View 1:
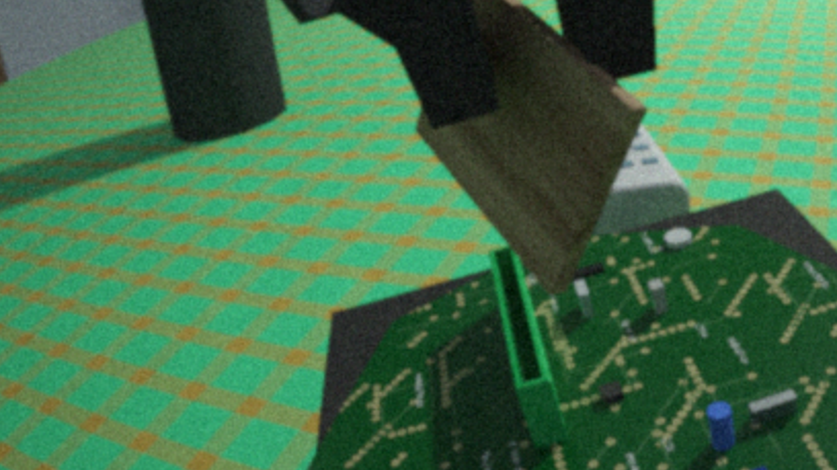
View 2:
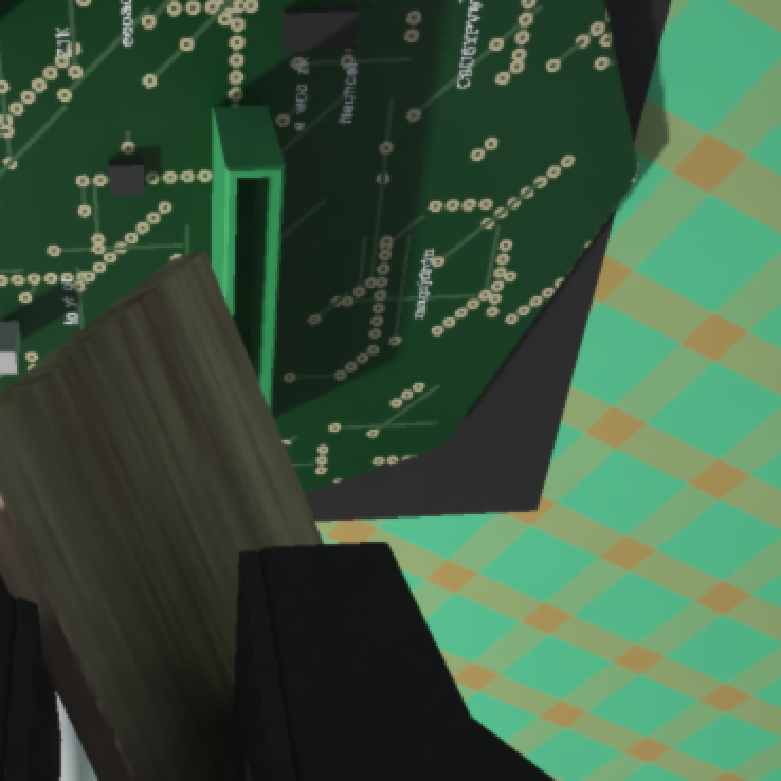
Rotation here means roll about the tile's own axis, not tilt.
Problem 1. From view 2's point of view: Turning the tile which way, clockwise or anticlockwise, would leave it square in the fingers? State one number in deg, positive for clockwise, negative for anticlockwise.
23
